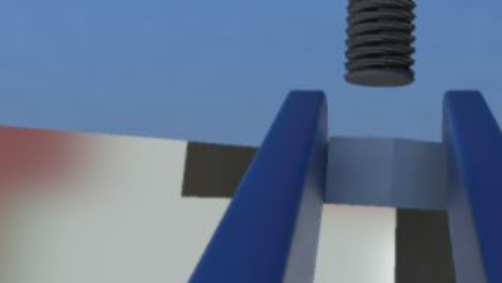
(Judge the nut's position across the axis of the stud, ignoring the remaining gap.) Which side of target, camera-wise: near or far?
Far.

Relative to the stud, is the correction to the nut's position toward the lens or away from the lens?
Toward the lens

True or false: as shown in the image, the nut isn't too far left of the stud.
True
